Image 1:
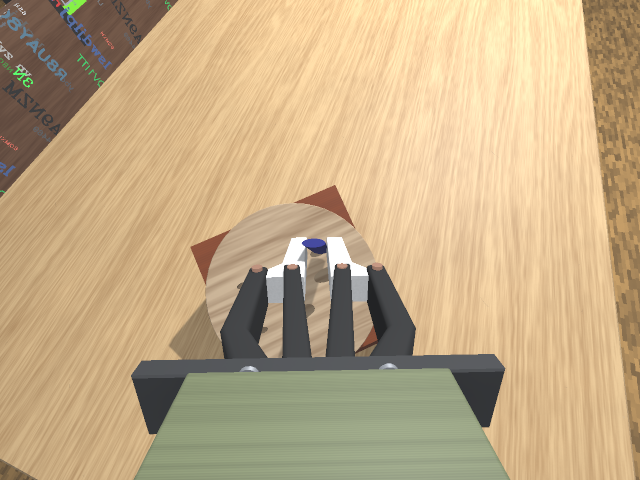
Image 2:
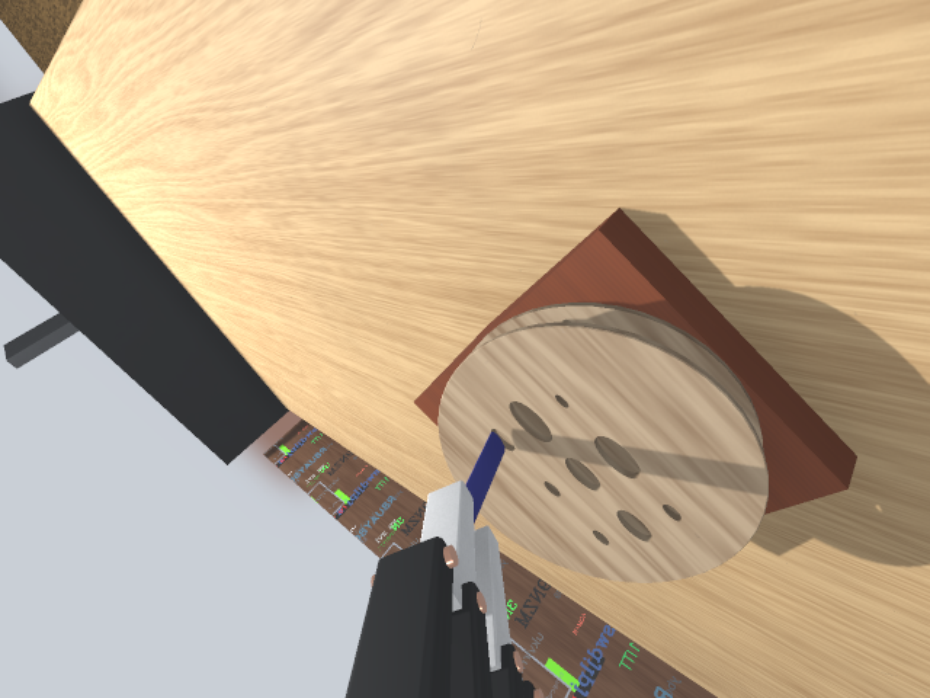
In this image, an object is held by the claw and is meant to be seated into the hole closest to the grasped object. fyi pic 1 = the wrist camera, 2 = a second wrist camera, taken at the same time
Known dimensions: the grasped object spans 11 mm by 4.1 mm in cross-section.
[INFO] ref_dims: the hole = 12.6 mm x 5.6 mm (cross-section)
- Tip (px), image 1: (320, 251)
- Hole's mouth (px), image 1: (318, 251)
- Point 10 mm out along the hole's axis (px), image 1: (318, 250)
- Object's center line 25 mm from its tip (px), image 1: (318, 248)
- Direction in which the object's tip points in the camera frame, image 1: [0.05, 0.07, 1.00]
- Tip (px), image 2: (497, 442)
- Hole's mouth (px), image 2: (503, 440)
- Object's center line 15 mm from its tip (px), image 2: (485, 469)
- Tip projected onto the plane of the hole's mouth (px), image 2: (500, 437)
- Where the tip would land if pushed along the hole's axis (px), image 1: (320, 251)
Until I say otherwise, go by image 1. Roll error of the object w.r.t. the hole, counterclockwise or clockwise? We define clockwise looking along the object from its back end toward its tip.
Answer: Clockwise
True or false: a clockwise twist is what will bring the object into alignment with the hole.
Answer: False
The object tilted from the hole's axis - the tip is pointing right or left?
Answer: Right
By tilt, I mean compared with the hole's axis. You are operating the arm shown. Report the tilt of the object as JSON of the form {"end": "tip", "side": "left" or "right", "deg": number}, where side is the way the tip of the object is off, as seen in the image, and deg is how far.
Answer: {"end": "tip", "side": "right", "deg": 4}
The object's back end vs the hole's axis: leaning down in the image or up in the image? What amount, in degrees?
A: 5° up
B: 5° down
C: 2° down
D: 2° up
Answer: C
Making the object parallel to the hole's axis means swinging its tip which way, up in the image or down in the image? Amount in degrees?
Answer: 2° down
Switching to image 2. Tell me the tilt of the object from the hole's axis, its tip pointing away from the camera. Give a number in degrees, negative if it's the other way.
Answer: -2
